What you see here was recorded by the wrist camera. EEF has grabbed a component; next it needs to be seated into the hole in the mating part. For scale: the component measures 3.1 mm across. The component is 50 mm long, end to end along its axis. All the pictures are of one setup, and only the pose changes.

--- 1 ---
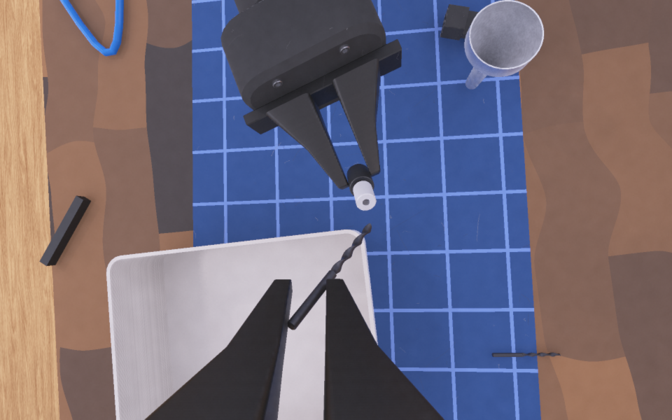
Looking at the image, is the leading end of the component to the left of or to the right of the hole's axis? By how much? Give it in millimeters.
left, 1.1 mm
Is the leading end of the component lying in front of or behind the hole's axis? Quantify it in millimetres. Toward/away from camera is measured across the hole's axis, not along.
in front, 5.6 mm
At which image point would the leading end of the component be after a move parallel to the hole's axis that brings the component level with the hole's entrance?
[361, 193]
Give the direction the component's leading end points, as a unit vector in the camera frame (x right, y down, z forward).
[0.51, -0.52, 0.69]

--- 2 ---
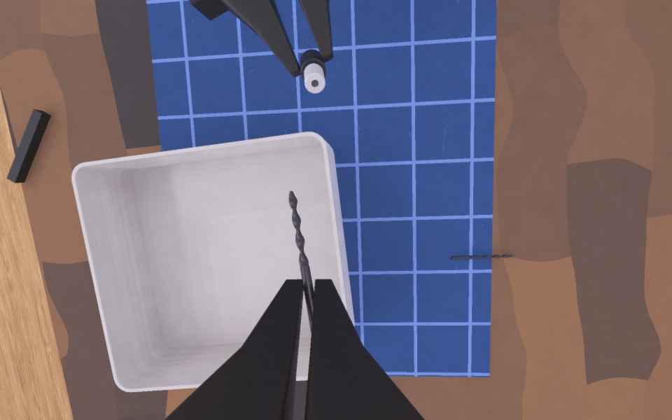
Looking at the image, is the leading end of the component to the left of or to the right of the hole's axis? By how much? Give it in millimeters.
left, 11.9 mm
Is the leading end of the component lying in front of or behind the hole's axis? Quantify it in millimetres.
behind, 15.7 mm
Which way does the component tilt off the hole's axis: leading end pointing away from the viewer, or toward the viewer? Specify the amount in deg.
toward, 18°
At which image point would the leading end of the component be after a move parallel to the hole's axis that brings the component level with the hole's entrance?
[291, 116]
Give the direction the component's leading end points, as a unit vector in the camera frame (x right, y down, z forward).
[-0.21, -0.87, 0.44]
